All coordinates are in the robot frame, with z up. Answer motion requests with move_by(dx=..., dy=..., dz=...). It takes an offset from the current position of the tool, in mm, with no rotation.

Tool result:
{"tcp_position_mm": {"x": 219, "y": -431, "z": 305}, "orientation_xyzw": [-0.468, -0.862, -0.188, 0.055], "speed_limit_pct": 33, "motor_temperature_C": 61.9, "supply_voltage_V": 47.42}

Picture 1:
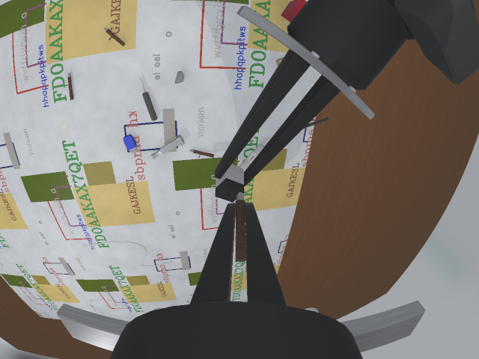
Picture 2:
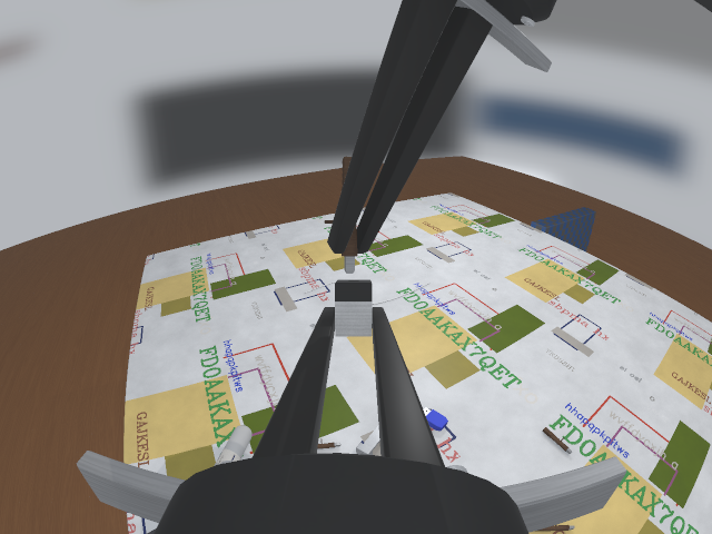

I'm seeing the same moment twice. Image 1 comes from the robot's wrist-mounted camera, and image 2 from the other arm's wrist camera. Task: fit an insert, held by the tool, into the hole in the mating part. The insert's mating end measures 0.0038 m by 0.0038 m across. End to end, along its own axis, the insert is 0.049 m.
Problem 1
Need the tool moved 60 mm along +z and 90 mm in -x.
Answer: move_by(dx=-90, dy=0, dz=60)
